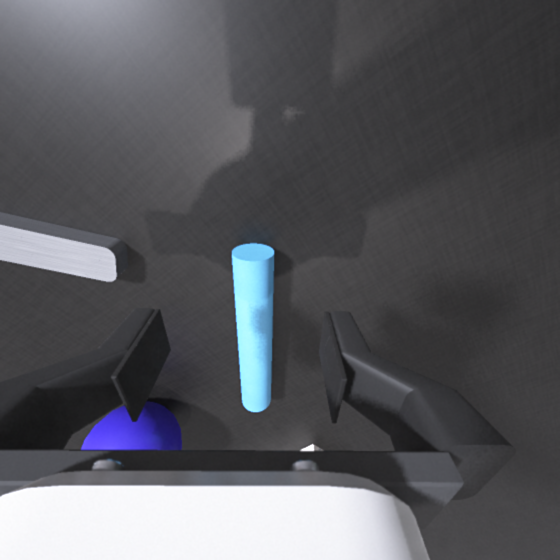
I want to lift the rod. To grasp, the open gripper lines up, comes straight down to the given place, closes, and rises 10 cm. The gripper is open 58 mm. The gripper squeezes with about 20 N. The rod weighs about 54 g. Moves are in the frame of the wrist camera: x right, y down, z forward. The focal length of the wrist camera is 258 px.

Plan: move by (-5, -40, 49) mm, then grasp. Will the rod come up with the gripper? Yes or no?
Yes

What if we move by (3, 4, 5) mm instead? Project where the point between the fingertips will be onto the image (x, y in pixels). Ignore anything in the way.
(252, 337)

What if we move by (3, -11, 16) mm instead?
(255, 297)

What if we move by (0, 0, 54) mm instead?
(257, 312)
